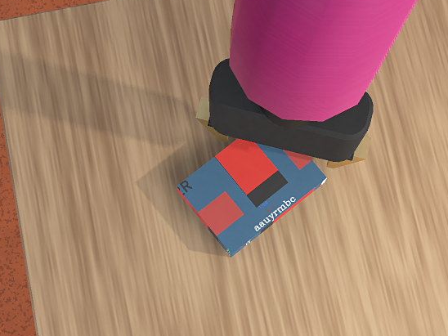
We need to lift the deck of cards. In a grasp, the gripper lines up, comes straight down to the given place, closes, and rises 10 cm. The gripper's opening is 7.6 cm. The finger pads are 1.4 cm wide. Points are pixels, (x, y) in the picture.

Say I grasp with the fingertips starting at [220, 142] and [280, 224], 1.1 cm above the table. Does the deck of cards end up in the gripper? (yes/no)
yes
